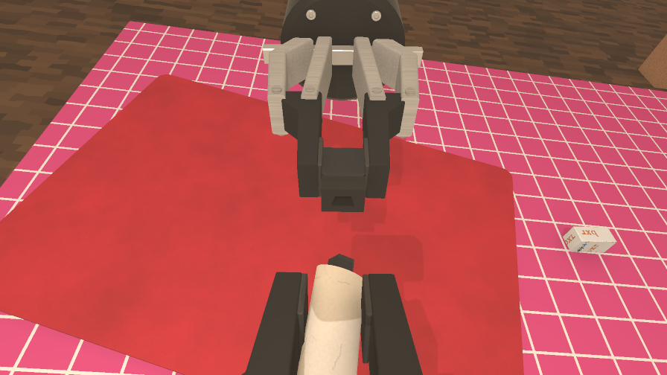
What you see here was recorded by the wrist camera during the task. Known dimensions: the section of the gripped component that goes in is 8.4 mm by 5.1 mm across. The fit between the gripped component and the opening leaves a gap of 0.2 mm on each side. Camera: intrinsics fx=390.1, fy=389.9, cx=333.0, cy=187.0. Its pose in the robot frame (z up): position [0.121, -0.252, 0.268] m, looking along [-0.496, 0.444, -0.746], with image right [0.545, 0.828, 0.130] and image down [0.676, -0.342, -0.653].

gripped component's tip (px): (343, 259)
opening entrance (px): (343, 201)
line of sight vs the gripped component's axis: 58°
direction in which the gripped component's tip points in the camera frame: [0.13, -0.73, 0.67]
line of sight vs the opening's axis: 50°
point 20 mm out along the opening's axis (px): (343, 246)
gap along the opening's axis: 25.2 mm
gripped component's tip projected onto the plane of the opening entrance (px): (343, 200)
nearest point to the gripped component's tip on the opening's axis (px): (343, 259)
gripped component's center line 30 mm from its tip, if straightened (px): (343, 353)
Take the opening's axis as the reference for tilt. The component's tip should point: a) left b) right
a
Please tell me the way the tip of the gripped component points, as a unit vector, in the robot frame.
[-0.75, 0.66, 0.00]
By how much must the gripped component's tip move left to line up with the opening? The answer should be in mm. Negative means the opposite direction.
0.0
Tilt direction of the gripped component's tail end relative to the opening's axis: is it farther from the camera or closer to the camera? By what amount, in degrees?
closer, 1°
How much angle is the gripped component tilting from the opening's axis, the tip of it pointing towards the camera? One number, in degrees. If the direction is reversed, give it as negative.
-1
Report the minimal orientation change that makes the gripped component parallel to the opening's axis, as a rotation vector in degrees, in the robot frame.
[0, 0, 7]
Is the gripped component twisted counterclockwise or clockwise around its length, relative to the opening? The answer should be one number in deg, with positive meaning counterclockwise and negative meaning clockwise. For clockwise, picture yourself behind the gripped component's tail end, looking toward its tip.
-26
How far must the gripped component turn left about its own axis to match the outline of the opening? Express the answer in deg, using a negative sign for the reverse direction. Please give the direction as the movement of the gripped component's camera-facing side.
26
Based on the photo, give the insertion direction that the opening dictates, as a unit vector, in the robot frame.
[-0.83, 0.56, -0.01]
